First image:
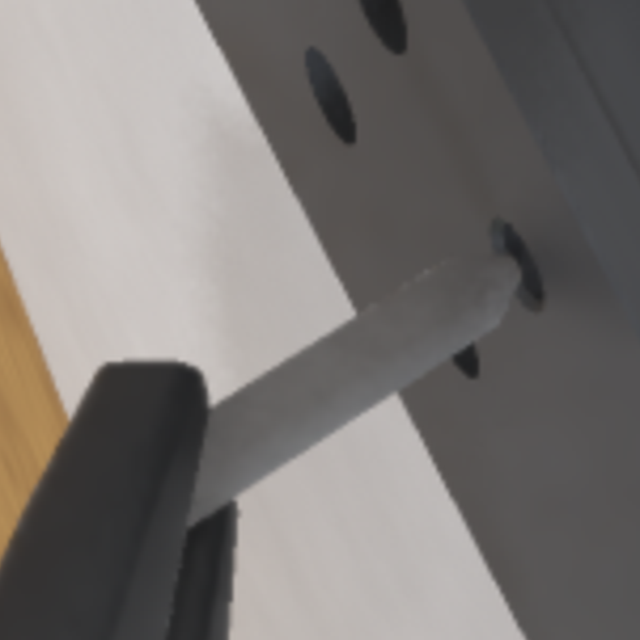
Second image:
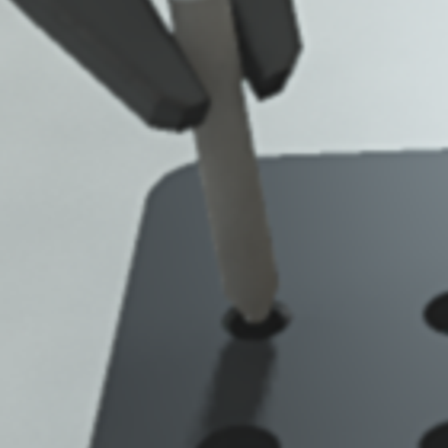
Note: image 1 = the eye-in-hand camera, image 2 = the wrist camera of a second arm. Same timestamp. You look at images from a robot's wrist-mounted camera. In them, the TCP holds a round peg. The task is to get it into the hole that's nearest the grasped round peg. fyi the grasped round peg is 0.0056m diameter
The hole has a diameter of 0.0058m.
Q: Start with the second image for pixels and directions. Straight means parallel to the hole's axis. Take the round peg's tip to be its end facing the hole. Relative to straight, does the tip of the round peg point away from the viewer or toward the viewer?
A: toward
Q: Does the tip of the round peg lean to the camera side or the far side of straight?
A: It leans to the camera side, by 8°.
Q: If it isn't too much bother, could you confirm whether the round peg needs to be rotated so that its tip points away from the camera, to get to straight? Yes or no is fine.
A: Yes
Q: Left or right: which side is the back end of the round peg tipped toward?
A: Left
